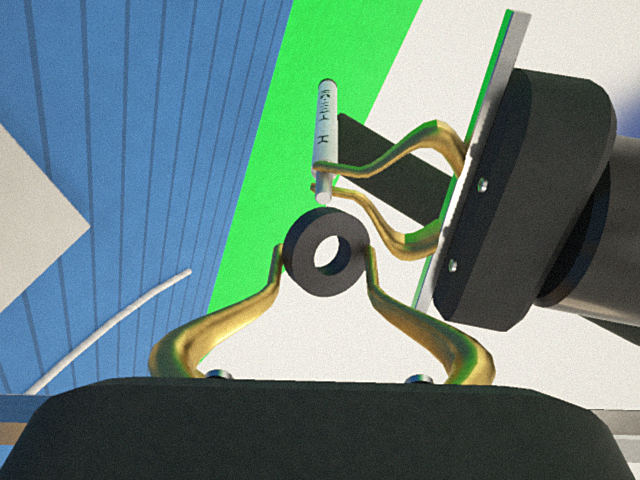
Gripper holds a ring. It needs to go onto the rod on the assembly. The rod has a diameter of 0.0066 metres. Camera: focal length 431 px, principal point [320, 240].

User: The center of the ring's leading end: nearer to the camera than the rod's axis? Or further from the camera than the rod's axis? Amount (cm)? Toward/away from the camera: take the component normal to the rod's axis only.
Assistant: 0.3 cm nearer

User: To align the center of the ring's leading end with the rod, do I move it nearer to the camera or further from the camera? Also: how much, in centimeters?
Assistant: 0.3 cm further

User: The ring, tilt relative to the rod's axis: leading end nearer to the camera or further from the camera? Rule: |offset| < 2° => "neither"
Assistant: Further

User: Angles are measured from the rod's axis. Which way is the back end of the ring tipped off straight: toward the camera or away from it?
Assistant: The back end is tipped toward the camera.

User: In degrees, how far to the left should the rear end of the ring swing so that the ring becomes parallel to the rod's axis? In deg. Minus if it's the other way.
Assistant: 29

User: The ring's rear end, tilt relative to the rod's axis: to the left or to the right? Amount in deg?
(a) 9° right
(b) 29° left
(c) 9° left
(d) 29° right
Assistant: d

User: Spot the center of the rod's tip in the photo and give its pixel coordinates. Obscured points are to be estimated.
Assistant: [323, 198]

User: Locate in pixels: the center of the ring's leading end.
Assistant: [320, 247]

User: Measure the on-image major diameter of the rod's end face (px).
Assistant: 14

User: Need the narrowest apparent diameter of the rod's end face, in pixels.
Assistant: 12

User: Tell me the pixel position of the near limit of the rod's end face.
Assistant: [323, 192]

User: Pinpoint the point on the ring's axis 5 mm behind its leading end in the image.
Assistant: [328, 252]

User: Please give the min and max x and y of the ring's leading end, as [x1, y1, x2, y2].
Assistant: [281, 206, 356, 287]

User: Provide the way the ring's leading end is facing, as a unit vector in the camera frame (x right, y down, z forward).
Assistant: [-0.47, -0.29, 0.83]

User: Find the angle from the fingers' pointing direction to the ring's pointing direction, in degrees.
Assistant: 34

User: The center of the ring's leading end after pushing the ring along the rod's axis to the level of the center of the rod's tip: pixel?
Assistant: [323, 191]

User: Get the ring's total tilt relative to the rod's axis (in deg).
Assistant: 34
